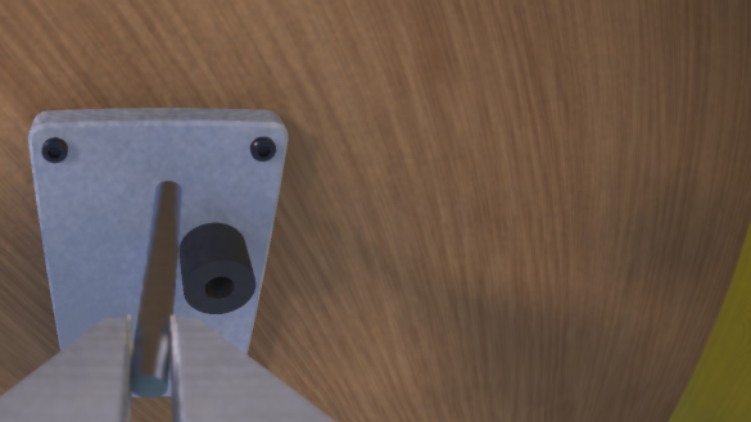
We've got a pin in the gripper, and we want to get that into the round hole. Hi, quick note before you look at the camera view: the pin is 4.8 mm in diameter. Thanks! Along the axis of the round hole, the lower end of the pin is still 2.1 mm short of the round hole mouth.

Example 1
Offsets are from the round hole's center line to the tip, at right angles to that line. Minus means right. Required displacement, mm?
-7 mm
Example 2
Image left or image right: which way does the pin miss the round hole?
Image left
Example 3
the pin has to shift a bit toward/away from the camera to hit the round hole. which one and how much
away, 27 mm
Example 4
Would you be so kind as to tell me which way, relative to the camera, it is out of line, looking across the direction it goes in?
Toward the camera
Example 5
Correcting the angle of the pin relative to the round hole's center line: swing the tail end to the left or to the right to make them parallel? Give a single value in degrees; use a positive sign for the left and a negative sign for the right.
-7
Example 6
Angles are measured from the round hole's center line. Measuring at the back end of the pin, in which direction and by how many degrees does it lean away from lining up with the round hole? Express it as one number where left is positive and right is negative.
+7°
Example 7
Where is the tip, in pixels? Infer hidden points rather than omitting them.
(168, 192)
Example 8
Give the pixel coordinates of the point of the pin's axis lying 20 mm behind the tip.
(160, 267)
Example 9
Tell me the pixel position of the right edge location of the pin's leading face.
(182, 190)
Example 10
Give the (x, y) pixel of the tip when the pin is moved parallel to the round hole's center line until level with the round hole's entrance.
(168, 185)
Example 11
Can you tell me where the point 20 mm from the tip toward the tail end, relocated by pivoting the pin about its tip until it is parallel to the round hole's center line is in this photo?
(177, 265)
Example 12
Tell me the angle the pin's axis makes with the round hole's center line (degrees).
7
